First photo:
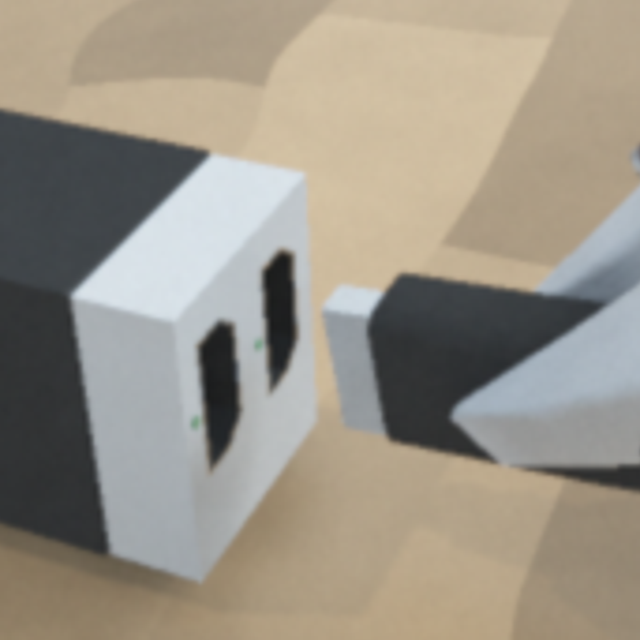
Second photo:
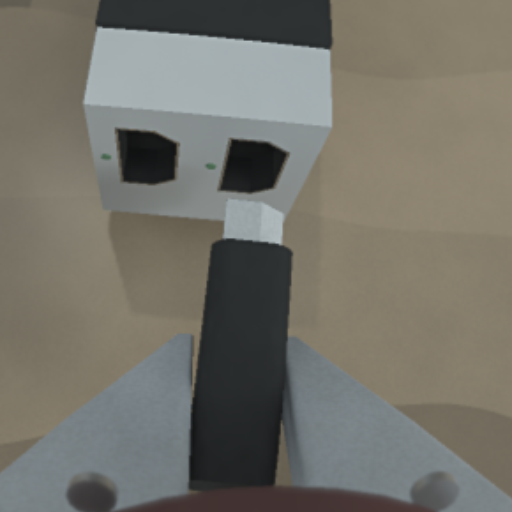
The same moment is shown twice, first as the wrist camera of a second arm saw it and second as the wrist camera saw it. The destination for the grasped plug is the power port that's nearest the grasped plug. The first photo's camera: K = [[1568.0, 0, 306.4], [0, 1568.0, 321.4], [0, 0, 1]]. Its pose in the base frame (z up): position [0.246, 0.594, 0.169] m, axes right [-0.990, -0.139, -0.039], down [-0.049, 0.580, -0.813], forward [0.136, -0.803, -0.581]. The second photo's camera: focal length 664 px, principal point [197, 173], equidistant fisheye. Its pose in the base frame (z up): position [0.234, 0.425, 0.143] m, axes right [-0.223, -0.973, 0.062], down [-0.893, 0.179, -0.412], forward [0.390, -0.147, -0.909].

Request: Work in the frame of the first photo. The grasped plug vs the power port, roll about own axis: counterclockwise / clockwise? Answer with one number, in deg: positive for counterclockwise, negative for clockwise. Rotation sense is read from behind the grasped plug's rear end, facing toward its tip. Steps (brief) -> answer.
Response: Across its tip, its midline runs from [335, 288] to [358, 406]
Matched to the power port, that would run from [337, 286] to [356, 409]
So it's rolled about 3° counterclockwise
So: 3
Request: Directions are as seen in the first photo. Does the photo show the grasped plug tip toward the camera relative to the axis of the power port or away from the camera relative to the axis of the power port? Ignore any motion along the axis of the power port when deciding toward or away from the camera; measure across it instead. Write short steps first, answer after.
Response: The first photo: tip at [347, 349], power port at [280, 315]
The second photo: tip at [250, 229], power port at [252, 169]
Let g be the gap along the axis, d the offset away from the first photo's camera, and s the offset downward in the first photo
s ≈ 2.7 mm
In the first photo it looks 11.4 mm out along the axis: 0.93 g + 0.38 d = 11.4
In the second photo it looks 0.2 mm across the axis (right is positive): 0.7 d - 0.72 s = 0.2
Solving: g = 11.0 mm, d = 3.1 mm
So: away
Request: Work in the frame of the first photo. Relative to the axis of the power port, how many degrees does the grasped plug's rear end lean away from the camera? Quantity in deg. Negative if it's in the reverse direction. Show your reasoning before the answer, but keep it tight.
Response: If it were straight, the grasped plug would be seen about 70° from end-on
It's seen about 64° from end-on
Its rear end leans 70 - 64 = 6° toward the camera, so its tip points away from the camera
So: -6
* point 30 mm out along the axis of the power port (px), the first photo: [458, 357]
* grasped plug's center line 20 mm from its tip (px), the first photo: [463, 370]
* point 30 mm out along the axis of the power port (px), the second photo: [245, 319]
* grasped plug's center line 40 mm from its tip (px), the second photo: [231, 433]
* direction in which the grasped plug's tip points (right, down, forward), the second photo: [0.11, -0.85, 0.52]
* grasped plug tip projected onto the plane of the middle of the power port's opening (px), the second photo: [253, 177]
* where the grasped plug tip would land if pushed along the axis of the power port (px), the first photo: [283, 334]
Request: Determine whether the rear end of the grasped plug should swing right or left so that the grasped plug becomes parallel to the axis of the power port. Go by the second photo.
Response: right
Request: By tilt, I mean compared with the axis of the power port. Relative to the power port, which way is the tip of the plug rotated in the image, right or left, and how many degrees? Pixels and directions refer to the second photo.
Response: Right, 2 degrees
